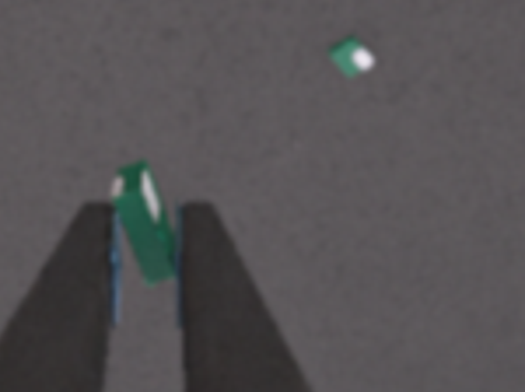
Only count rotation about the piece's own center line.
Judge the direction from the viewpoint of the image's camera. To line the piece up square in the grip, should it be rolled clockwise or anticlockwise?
Clockwise
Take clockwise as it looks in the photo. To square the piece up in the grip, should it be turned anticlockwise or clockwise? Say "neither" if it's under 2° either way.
Clockwise
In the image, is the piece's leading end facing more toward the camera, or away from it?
Away
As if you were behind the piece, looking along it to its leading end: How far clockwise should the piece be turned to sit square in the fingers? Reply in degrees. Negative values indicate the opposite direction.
20
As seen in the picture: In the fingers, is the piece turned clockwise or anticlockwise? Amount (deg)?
20° anticlockwise
